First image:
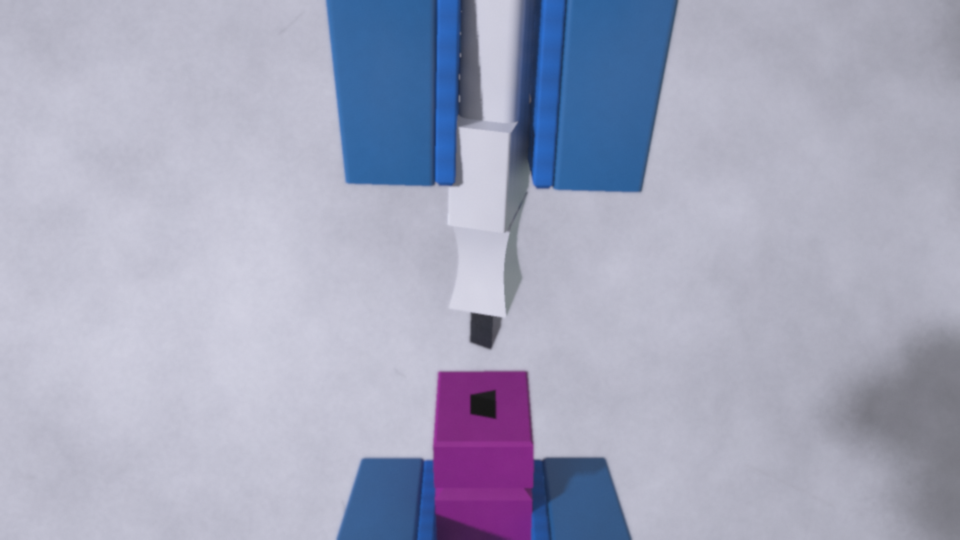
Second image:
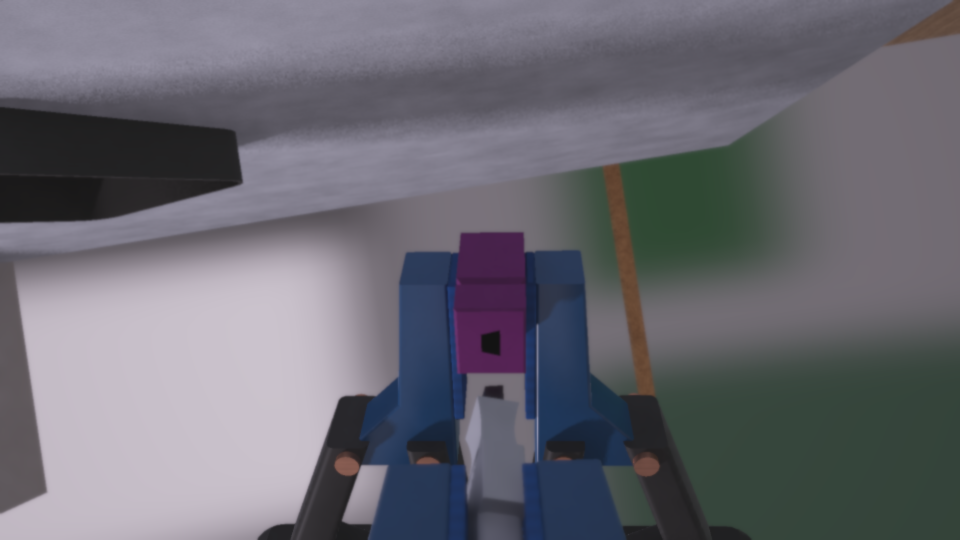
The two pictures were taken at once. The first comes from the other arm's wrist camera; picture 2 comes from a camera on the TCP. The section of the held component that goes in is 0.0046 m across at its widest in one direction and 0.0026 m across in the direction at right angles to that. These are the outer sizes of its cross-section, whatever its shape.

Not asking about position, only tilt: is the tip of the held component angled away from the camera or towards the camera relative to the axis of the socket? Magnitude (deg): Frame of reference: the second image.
Away, 2 degrees
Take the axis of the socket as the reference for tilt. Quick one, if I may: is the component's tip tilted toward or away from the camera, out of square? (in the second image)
Away
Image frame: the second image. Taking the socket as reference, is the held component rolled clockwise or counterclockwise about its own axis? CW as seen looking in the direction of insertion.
Clockwise
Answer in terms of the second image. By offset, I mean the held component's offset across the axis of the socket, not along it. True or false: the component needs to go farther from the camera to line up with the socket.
False
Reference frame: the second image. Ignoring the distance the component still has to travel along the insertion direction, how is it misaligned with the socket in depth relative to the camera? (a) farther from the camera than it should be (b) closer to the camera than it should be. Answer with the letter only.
a
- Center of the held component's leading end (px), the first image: (484, 337)
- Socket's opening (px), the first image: (483, 404)
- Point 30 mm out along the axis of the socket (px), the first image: (481, 162)
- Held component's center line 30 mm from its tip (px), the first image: (496, 58)
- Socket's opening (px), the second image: (490, 343)
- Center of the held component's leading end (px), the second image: (491, 395)
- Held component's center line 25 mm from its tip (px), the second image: (495, 531)
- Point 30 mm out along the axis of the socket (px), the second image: (486, 495)
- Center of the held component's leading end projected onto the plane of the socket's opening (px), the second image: (492, 349)
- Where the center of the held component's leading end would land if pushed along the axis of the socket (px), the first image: (485, 411)
